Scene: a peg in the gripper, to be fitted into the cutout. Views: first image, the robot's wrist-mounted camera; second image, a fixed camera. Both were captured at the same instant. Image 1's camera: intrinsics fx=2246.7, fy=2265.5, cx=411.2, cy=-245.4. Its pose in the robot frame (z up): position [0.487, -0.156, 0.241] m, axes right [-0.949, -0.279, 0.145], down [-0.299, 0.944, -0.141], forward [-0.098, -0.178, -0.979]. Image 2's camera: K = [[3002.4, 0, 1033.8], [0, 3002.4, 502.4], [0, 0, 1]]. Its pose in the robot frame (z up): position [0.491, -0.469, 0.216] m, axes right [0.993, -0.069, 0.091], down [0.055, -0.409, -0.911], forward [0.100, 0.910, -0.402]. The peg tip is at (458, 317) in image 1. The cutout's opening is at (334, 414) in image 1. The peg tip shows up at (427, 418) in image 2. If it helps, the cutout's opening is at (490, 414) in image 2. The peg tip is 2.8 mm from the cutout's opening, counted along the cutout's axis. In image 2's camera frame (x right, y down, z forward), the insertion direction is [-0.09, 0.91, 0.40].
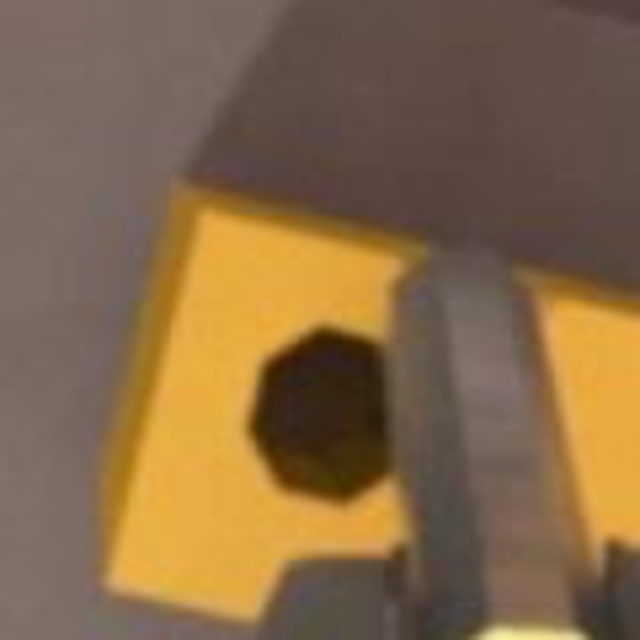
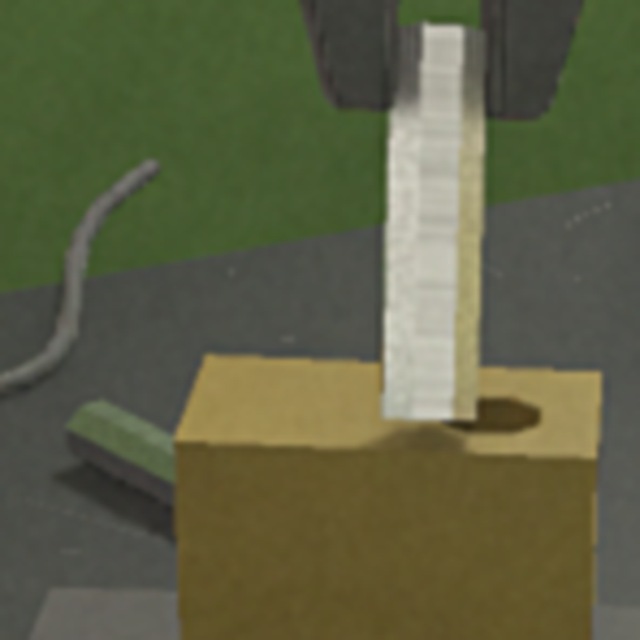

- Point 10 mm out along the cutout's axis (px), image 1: (350, 436)
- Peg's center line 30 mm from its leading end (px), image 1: (497, 563)
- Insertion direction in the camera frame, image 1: [-0.15, 0.14, 0.98]
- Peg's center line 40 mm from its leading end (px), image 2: (436, 66)
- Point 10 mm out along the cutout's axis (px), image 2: (491, 335)
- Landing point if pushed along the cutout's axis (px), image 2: (427, 441)
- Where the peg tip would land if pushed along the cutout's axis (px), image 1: (452, 313)
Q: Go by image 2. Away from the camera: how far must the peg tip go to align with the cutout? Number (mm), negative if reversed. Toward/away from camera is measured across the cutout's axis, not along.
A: 8
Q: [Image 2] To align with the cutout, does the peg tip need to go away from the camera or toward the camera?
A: Away
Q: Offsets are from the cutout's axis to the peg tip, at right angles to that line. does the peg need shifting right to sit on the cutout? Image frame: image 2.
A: yes
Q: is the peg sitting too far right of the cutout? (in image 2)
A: no
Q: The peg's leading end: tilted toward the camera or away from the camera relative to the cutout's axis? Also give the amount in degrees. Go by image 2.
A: Toward, 22°
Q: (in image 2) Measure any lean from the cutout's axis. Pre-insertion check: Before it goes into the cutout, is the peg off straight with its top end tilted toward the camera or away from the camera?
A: Its top end is tilted 22° away from the camera.
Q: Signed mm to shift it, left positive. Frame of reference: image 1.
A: 9 mm
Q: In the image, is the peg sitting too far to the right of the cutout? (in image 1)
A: Yes
